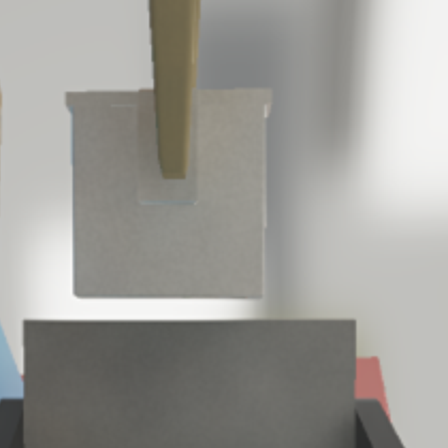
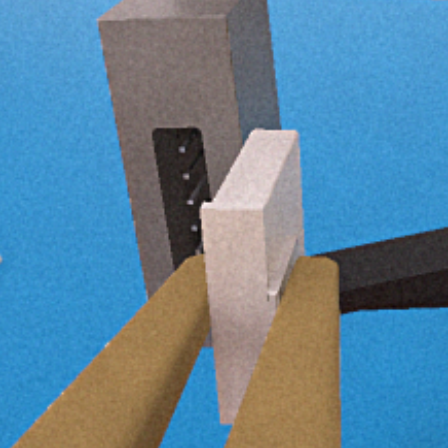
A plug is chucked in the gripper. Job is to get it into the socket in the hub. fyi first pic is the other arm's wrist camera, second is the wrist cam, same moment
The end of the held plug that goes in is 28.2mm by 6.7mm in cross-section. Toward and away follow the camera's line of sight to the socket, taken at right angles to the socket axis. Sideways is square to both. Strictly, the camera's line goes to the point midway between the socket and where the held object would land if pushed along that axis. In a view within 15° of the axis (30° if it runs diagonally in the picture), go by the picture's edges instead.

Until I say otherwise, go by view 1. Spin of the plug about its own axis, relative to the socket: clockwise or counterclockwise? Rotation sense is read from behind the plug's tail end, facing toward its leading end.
Clockwise
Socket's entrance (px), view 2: [189, 219]
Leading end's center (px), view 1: [169, 298]
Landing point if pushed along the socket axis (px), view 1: [169, 317]
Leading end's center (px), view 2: [280, 220]
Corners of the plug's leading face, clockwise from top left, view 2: [251, 128], [298, 129], [307, 306], [263, 305]
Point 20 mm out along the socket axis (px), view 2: [151, 282]
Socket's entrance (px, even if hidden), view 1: [164, 320]
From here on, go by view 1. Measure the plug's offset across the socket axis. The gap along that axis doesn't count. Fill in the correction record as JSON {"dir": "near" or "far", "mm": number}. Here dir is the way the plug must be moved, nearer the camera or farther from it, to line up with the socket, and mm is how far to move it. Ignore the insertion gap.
{"dir": "far", "mm": 14.3}
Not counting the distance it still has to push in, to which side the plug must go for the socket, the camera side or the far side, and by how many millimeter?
To the far side, 14.3 mm.
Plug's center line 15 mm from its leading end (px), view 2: [262, 267]
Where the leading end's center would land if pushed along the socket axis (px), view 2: [284, 212]
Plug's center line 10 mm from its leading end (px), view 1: [169, 231]
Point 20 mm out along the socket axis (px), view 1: [164, 201]
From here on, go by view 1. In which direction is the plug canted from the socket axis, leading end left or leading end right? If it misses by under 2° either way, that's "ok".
ok
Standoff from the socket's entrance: 2.9 mm
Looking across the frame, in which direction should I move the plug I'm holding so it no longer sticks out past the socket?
To the left.
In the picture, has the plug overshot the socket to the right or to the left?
It has overshot to the right.
